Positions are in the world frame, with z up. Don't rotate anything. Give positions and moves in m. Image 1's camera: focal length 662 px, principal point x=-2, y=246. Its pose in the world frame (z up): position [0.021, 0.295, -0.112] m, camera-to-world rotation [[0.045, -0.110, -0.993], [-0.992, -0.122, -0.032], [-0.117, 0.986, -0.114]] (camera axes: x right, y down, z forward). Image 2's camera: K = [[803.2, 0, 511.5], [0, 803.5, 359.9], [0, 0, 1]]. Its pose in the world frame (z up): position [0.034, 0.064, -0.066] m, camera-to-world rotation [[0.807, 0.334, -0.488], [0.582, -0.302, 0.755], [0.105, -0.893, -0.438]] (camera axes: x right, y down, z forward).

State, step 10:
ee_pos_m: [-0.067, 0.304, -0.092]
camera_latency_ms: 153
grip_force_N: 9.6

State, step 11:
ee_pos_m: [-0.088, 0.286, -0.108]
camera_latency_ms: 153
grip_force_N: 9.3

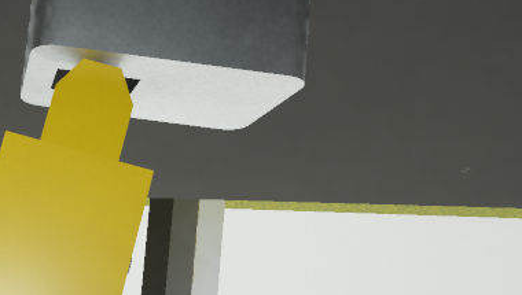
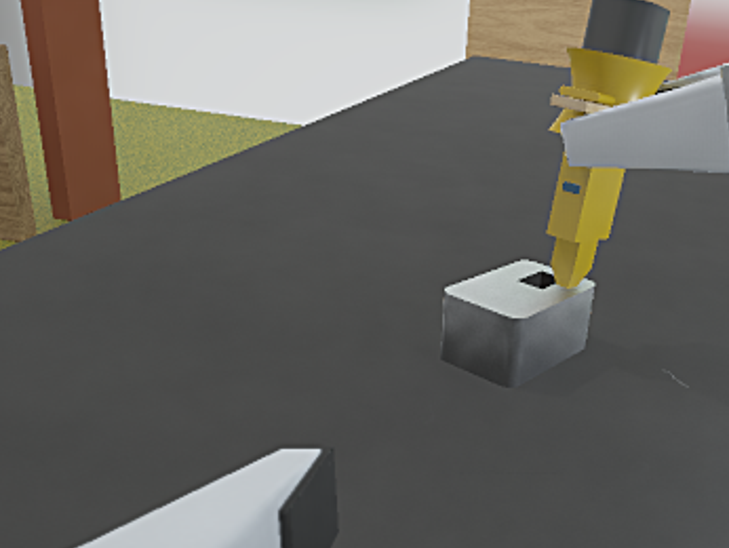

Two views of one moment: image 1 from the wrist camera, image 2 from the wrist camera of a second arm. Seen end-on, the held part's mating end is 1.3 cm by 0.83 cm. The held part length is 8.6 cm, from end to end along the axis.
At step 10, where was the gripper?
[-0.067, 0.304, -0.092]
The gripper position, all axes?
[-0.088, 0.286, -0.108]
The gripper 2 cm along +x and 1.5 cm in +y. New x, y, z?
[-0.068, 0.301, -0.108]
